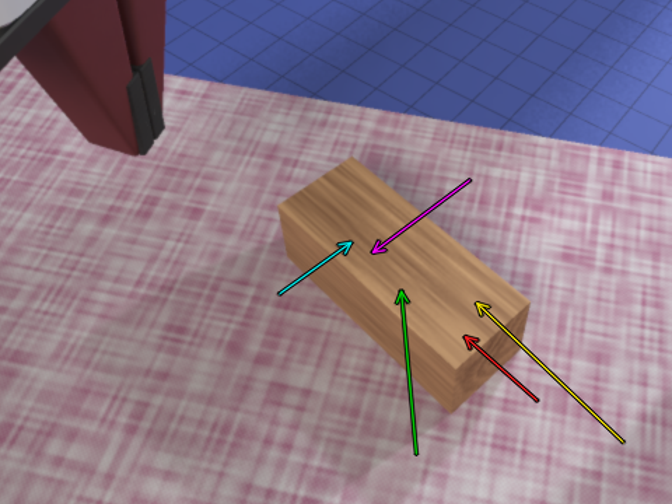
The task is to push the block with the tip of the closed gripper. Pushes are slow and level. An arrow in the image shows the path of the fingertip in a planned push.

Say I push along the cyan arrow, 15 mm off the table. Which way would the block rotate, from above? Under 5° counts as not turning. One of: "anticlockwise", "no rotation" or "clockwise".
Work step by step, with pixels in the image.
The push goes from (279, 293) to (350, 242).
In the image, it goes mostly right.
The center of mass is at (398, 277).
The push's line passes above the center of mass.
Pushing right, above the center of mass, turns it clockwise.
Answer: clockwise
